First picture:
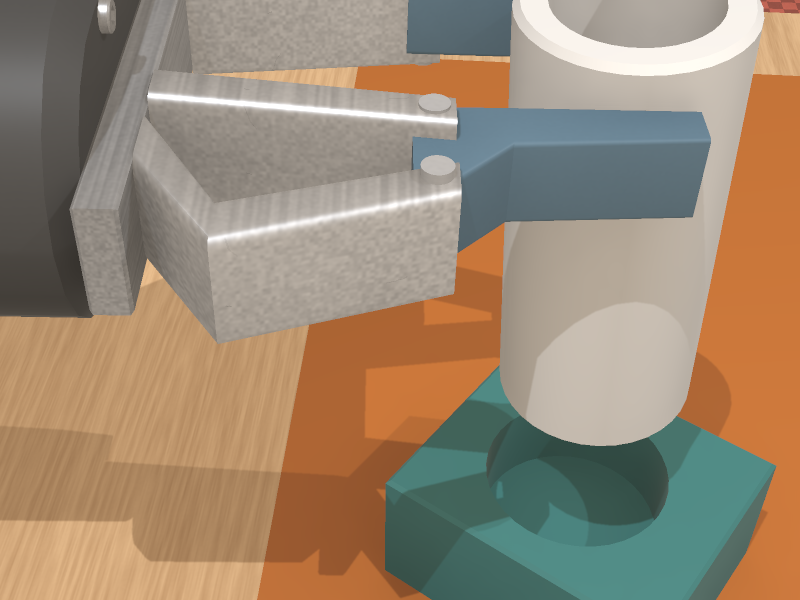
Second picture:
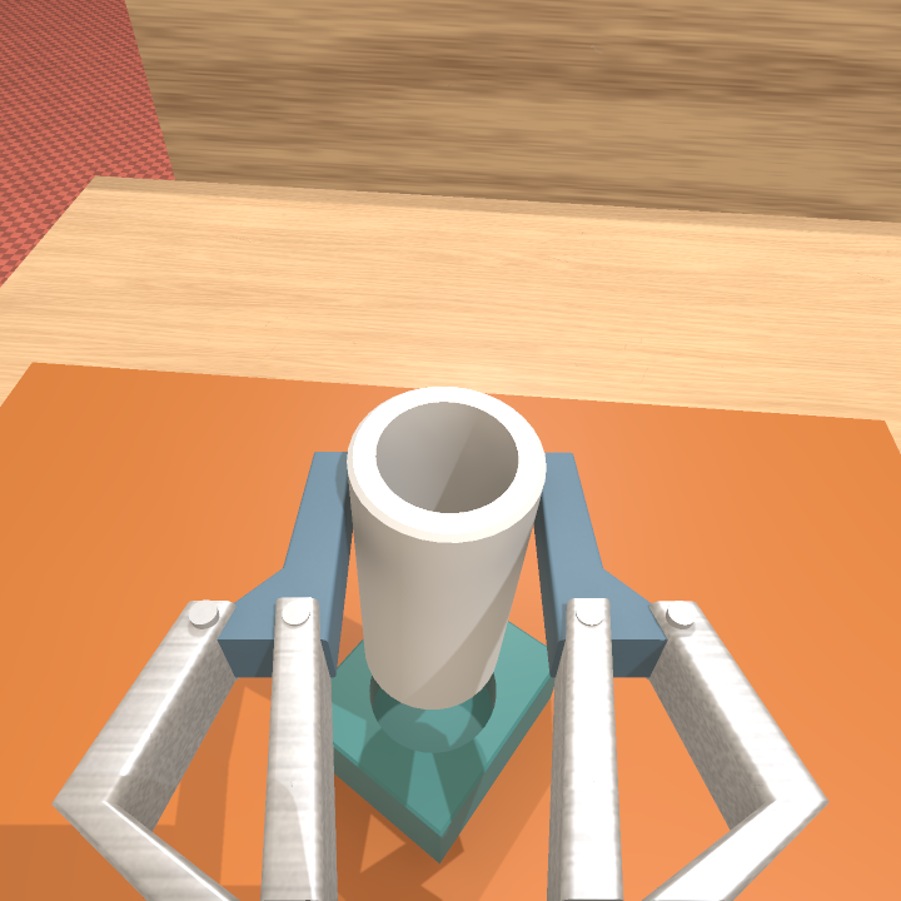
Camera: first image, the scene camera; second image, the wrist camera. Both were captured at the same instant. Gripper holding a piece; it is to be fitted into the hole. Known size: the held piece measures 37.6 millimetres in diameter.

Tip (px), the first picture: (593, 372)
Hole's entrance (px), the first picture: (576, 471)
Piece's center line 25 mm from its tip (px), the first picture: (604, 281)
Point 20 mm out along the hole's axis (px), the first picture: (587, 409)
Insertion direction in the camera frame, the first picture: [-0.01, 0.73, 0.68]
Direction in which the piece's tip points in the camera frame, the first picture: [0.04, 0.71, 0.70]
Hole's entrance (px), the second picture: (433, 687)
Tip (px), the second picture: (432, 642)
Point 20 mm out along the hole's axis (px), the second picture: (433, 659)
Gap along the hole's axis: 30.5 mm
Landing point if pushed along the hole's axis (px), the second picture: (431, 687)
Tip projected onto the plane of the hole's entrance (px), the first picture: (576, 470)
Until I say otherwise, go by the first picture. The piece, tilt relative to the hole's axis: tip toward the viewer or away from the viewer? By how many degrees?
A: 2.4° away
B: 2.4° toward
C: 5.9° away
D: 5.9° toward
A
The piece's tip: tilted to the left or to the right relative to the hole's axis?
Right
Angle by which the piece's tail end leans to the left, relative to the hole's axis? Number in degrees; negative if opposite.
+2.1
